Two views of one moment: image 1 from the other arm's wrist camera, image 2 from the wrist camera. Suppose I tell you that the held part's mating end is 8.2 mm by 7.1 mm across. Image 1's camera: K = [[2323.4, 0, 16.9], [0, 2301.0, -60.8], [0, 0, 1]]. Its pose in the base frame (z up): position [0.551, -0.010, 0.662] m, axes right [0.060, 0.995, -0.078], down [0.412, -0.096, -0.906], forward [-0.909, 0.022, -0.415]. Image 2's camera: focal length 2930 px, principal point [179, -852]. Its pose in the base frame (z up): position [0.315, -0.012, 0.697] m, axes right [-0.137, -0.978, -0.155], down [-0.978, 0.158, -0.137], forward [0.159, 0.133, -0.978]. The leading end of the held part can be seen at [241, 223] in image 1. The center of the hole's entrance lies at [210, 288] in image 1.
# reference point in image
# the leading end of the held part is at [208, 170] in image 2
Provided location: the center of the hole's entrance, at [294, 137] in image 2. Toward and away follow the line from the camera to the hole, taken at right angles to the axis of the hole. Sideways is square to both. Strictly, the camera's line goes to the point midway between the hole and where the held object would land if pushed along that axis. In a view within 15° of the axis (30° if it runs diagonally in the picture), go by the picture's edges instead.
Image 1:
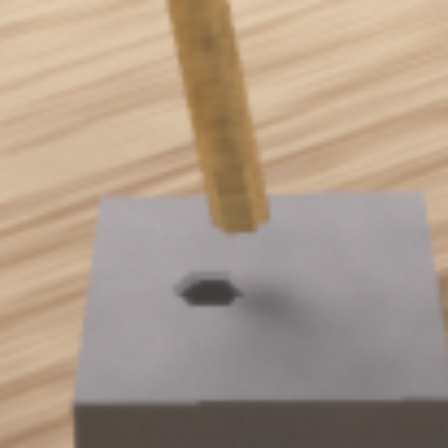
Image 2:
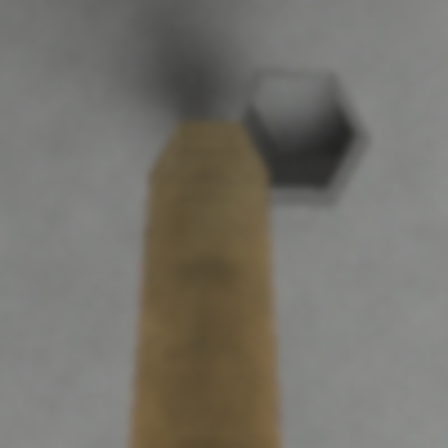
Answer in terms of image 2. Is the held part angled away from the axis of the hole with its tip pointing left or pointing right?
left

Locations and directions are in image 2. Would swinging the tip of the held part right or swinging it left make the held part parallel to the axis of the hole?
right

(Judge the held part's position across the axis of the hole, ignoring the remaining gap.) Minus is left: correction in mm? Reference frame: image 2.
4 mm

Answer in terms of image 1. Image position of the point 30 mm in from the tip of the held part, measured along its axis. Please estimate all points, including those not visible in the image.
[201, 23]

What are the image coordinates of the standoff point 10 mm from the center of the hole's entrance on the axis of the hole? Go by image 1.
[207, 224]

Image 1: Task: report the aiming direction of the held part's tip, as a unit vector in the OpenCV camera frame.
[0.20, 0.94, 0.28]

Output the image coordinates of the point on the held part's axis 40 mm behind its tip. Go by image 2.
[205, 416]

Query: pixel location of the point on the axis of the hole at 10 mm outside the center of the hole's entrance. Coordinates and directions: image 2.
[277, 177]

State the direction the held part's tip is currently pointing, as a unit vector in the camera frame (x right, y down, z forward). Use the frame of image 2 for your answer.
[0.01, 0.01, 1.00]

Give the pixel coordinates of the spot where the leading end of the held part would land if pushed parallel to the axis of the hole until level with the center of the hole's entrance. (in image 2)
[229, 130]

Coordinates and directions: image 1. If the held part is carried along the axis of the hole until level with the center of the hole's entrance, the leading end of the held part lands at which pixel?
[244, 288]

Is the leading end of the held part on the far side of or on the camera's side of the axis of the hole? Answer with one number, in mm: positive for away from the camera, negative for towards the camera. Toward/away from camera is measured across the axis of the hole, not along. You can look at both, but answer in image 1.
0

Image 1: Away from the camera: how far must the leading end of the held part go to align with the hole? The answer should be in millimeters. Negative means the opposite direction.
0
